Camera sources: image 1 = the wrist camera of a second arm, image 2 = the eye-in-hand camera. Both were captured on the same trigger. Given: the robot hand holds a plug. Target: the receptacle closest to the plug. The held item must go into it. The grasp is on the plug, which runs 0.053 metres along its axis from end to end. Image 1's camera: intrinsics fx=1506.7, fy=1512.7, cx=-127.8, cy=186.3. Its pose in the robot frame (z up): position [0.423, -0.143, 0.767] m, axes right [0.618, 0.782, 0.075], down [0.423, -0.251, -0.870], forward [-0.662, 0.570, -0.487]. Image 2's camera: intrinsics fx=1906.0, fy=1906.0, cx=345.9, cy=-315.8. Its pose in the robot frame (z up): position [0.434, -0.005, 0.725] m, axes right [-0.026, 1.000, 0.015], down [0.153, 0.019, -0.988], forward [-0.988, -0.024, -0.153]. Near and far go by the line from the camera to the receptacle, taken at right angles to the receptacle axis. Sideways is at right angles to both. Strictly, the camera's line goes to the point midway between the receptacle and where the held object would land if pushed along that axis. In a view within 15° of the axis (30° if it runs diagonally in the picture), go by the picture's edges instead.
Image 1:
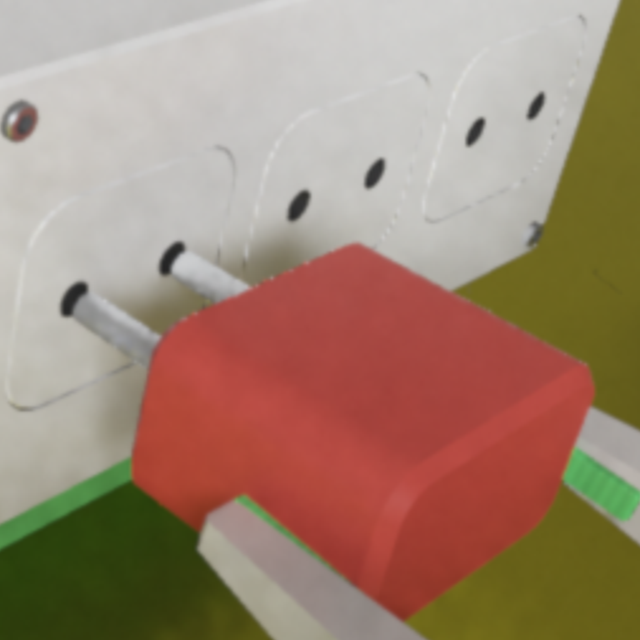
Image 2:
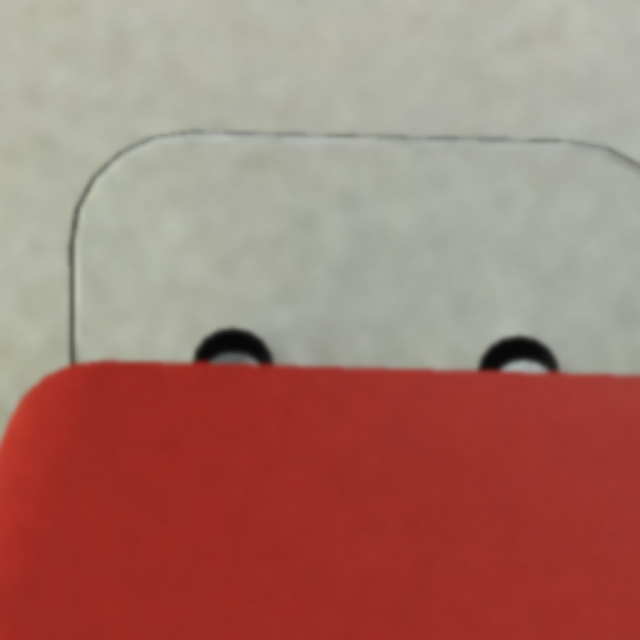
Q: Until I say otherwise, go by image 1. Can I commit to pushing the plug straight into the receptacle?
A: Yes. It's lined up and straight, so slide it straight in.
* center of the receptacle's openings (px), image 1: (124, 278)
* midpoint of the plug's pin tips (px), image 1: (132, 284)
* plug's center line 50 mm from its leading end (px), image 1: (462, 495)
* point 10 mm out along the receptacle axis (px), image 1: (180, 314)
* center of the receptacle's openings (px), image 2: (375, 370)
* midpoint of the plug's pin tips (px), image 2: (378, 384)
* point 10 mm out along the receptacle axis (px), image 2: (373, 453)
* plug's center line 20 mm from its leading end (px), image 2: (375, 570)
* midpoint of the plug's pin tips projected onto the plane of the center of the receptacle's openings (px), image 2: (379, 373)
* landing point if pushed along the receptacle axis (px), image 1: (125, 279)
